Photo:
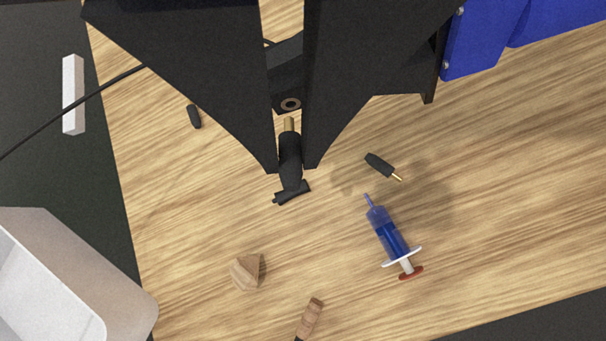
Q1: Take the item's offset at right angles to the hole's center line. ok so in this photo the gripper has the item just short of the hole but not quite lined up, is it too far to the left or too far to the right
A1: too far to the left
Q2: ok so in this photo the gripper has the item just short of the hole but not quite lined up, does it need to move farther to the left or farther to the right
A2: farther to the right
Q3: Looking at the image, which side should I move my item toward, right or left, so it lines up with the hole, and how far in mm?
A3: Right, 2 mm
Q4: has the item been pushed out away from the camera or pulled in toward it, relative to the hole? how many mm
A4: pulled in toward the camera, 7 mm
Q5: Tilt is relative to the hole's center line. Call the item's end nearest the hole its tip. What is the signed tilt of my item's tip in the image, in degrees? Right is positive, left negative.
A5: 4°
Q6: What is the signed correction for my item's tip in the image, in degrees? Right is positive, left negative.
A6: -4°
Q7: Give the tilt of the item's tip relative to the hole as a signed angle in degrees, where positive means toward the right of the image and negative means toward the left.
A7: +4°
